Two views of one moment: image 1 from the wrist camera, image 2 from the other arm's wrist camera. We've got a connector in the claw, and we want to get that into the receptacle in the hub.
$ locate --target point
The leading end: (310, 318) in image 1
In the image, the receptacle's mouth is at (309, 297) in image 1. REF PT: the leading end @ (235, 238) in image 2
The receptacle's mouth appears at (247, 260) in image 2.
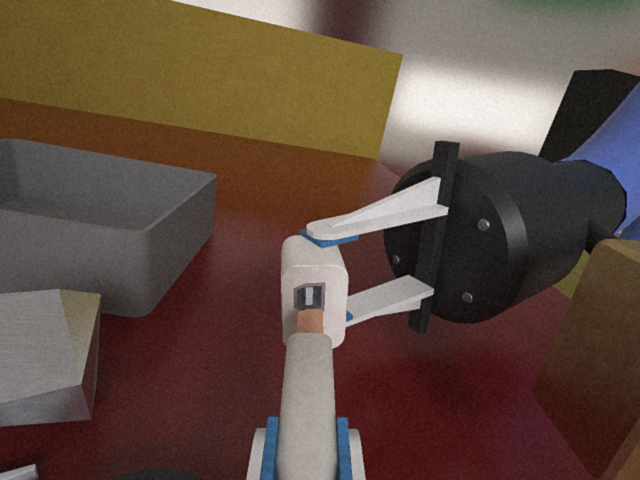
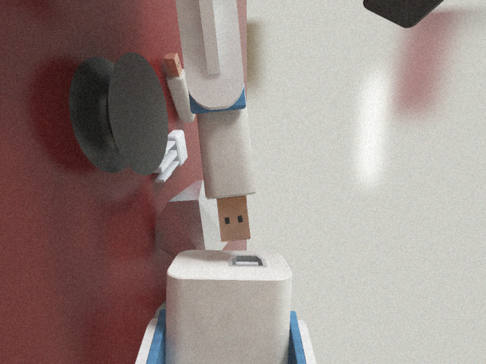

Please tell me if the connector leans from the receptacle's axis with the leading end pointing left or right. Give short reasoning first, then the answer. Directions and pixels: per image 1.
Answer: Leading end at (310, 318)
30 mm back along its center line: (307, 412)
If it were straight, that would be at (319, 399)
The difference has a component of 13.2 px left
At about 4.51 px/mm, that's 13.2 / 4.51 = 2.9 mm
Its tail end leans asin(2.9 / 30) = 6° that way, so its leading end points right
=> right
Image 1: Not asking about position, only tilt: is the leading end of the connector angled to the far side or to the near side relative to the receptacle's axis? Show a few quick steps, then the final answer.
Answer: If it were straight, the connector would be seen about 36° from end-on
It's seen about 44° from end-on
Its tail end leans 44 - 36 = 8° to the far side, so its leading end points to the near side
=> near side
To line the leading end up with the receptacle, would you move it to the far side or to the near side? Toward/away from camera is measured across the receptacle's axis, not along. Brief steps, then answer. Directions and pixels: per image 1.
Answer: Image 1: leading end at (310, 318), receptacle at (309, 297)
Image 2: leading end at (235, 238), receptacle at (247, 260)
Let g be the gap along the axis, d the offset away from image 1's camera, and s the offset to the right in image 1
s ≈ -0.5 mm
In image 1 it looks 6.2 mm out along the axis: 0.53 g + 0.85 d = 6.2
In image 2 it looks 5.9 mm out along the axis: 0.94 g - 0.06 d - 0.34 s = 5.9
Solving: g = 6.3 mm, d = 3.4 mm
=> near side
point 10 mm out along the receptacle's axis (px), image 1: (311, 316)
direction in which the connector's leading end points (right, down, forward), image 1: [-0.01, -0.51, 0.86]
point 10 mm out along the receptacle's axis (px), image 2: (248, 225)
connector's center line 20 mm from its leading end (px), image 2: (228, 168)
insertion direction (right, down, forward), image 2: [-0.03, 1.00, 0.06]
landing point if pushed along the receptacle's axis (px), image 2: (235, 260)
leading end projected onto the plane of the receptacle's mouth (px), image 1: (308, 306)
